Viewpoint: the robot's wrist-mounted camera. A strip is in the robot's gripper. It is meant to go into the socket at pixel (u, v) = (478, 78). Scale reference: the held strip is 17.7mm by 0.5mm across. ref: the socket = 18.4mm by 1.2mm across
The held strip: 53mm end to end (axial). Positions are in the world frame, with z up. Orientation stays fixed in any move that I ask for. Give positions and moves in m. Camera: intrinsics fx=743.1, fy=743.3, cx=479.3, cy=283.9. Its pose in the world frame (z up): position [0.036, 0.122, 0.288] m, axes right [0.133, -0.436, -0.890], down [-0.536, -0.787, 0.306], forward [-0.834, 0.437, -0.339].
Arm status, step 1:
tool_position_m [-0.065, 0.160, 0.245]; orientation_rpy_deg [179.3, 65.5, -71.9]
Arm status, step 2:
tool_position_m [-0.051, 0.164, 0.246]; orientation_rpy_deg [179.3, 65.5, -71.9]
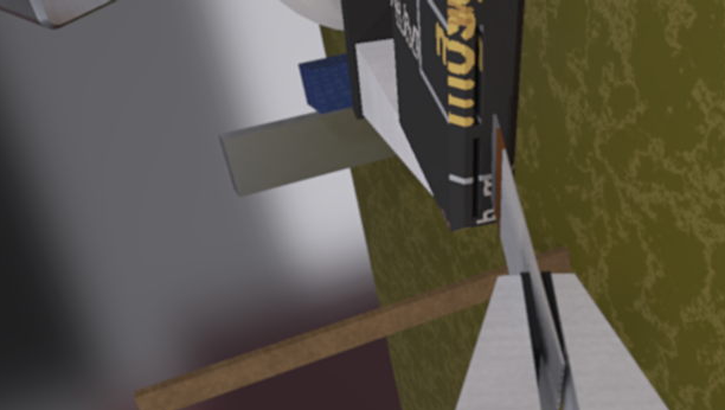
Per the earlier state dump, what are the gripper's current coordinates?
[-0.051, 0.164, 0.246]

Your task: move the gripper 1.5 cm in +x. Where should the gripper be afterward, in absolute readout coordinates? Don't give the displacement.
[-0.036, 0.164, 0.246]

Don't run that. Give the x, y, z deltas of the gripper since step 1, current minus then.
[0.014, 0.004, 0.001]
